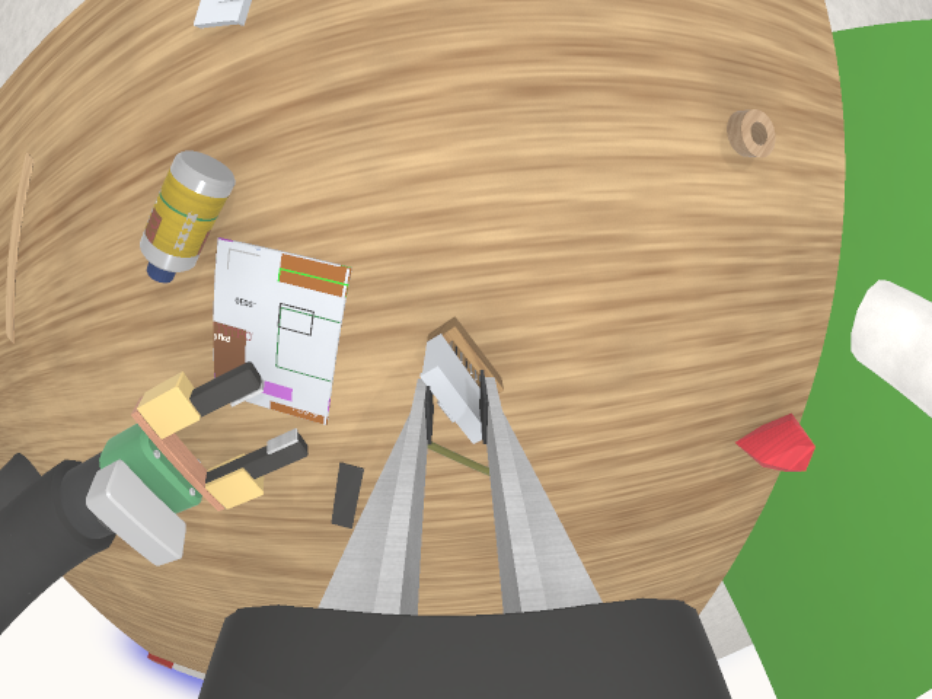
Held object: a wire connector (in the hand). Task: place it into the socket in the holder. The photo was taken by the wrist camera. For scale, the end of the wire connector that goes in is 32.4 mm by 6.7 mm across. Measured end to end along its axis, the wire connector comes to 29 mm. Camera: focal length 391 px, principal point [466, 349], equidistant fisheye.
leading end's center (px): [456, 368]
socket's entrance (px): [466, 369]
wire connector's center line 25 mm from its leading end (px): [456, 401]
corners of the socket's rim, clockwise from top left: [440, 348], [452, 340], [491, 389], [479, 396]
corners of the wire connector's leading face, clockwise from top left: [426, 341], [441, 333], [483, 392], [469, 400]
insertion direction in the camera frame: [-0.03, -0.43, 0.90]
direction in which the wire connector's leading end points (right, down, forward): [-0.03, -0.43, 0.90]
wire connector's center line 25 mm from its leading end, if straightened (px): [456, 401]
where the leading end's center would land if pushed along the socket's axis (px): [455, 342]

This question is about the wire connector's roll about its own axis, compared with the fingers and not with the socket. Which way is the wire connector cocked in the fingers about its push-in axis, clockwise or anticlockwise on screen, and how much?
anticlockwise, 32°

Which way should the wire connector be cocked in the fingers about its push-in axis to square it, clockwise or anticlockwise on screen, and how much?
clockwise, 32°

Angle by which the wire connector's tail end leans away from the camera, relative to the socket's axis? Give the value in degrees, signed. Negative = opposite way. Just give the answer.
0

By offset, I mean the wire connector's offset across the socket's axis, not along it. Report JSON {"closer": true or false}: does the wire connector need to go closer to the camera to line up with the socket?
{"closer": false}

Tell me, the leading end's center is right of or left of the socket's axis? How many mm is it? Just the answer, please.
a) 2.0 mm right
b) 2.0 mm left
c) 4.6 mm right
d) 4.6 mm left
d
